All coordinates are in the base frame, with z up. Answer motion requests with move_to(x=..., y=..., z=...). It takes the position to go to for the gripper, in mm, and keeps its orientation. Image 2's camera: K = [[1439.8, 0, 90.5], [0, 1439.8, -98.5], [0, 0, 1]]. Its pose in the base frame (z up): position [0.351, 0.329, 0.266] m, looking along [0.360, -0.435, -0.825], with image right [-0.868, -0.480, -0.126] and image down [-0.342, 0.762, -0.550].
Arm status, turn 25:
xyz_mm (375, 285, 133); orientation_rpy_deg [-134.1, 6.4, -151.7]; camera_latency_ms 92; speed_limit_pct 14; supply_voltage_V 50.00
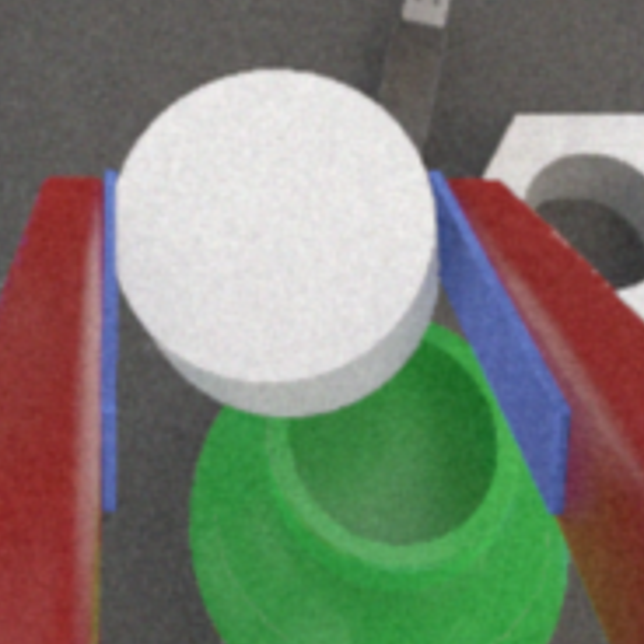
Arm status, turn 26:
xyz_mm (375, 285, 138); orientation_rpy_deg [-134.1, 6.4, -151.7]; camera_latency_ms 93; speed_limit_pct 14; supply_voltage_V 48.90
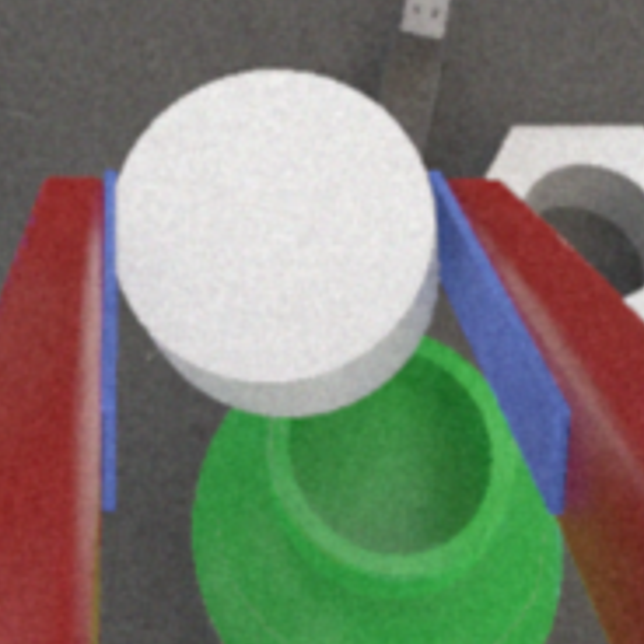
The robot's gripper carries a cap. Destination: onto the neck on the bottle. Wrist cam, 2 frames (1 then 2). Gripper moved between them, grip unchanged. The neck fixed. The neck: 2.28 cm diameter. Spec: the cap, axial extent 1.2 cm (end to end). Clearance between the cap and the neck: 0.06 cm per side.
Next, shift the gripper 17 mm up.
move_to(x=375, y=285, z=155)
